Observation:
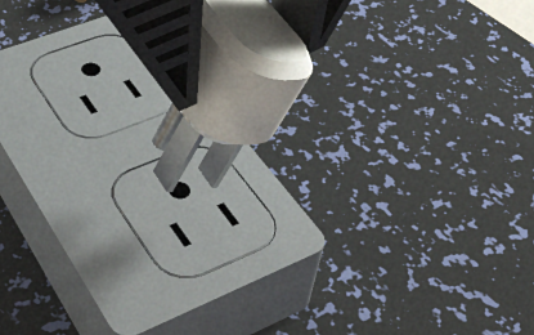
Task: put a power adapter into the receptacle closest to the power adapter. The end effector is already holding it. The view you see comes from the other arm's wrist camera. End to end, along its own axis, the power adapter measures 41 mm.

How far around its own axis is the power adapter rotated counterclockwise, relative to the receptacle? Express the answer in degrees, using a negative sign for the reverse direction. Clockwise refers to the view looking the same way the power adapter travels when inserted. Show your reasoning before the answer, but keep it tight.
Across its tip, its midline runs from (156,138) to (191,190)
Matched to the receptacle, that would run from (155,138) to (192,190)
So it's rolled about 1° clockwise
So: -1
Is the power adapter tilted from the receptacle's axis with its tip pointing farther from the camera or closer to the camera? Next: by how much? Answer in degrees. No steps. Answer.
12° closer
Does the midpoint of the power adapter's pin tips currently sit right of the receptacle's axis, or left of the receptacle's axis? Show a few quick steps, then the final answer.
Tip at (173,163), receptacle at (192,208)
Gap along the axis ≈ 14.0 mm
Pushed straight in, it lands at (169,204)
Its miss has a component of 23.7 px left
Scale that way ≈ 4.37 px/mm
Offset = 23.7 / 4.37 = 5.4 mm
So: left
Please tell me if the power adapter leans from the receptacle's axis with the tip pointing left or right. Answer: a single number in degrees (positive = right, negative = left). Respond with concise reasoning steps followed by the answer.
Tip at (173,163)
30 mm back along its center line: (232,60)
If it were straight, that would be at (183,66)
The difference has a component of 47.8 px right
At about 4.9 px/mm, that's 47.8 / 4.9 = 9.8 mm
Its tail end leans asin(9.8 / 30) = 19° that way, so its tip points left
So: -19
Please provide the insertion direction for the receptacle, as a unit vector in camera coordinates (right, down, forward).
[-0.02, 0.76, 0.65]
